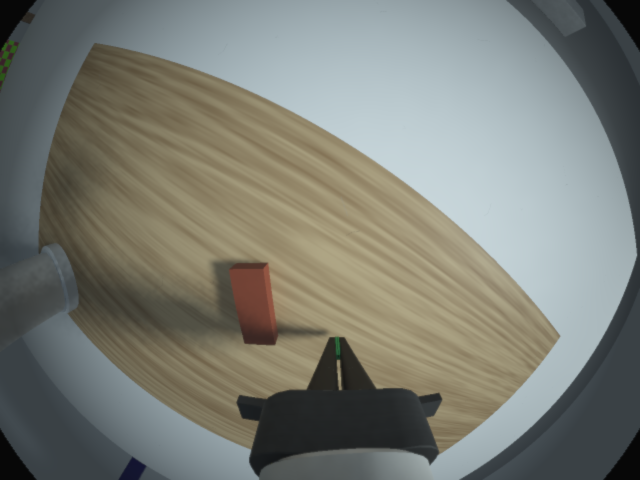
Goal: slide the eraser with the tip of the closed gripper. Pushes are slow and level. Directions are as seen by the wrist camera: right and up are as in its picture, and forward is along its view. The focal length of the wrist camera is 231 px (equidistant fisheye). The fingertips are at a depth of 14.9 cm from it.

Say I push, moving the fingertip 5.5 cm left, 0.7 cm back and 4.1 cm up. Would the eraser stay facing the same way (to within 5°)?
No

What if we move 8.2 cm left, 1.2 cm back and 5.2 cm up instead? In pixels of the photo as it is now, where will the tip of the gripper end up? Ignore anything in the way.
[211, 264]
